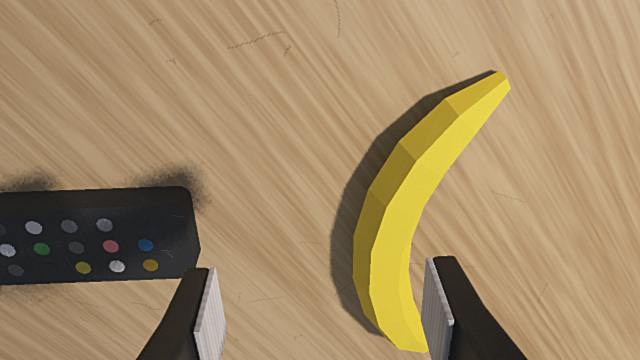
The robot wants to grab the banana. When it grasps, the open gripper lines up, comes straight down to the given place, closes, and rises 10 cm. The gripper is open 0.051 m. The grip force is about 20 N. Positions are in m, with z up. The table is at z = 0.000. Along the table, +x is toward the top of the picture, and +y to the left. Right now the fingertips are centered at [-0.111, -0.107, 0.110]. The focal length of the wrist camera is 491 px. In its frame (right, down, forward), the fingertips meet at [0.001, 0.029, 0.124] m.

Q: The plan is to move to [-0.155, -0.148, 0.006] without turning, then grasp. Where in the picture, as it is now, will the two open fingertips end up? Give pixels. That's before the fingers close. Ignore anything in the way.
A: [347, 214] and [453, 210]

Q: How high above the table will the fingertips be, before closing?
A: 0.006 m

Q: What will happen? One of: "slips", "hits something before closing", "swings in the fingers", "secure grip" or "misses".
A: secure grip

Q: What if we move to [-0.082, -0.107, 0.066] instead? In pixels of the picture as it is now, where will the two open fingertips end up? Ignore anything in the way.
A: [233, 124] and [402, 116]

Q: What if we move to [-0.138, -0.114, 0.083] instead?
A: [263, 304] and [417, 297]
